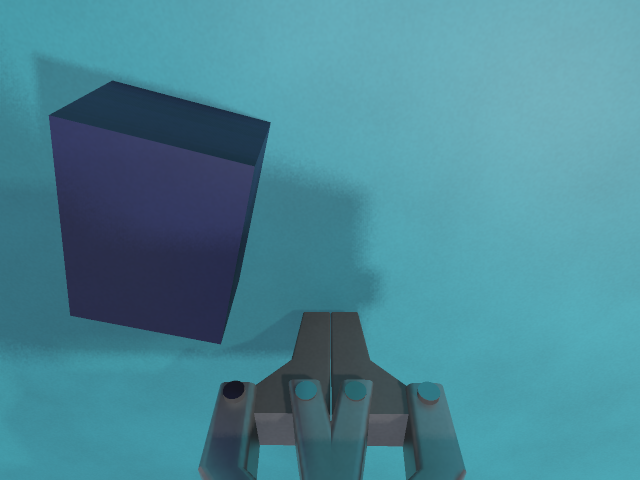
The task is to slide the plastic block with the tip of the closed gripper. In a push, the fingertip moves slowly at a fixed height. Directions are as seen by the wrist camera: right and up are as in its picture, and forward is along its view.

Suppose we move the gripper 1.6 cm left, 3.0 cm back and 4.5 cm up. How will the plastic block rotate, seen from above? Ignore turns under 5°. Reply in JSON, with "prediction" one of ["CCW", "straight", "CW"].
{"prediction": "CCW"}

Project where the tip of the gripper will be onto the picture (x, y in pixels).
[253, 133]

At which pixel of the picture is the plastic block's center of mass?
[169, 219]
